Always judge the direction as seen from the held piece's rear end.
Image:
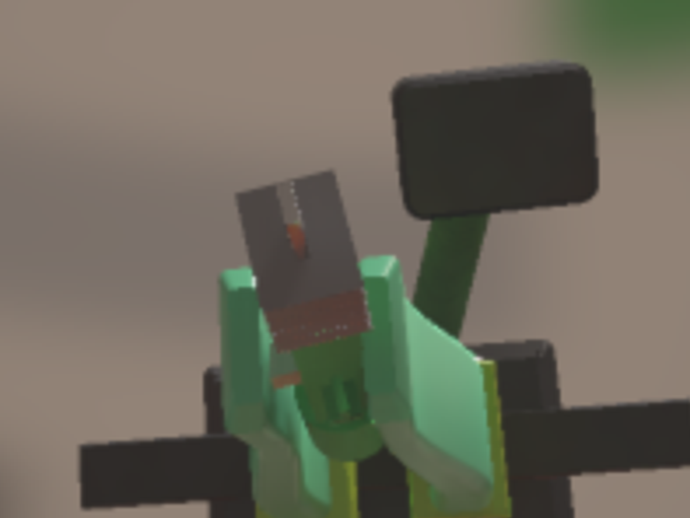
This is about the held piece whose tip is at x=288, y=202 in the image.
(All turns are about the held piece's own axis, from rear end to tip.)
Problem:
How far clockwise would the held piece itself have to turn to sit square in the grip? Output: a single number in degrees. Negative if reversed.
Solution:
-10
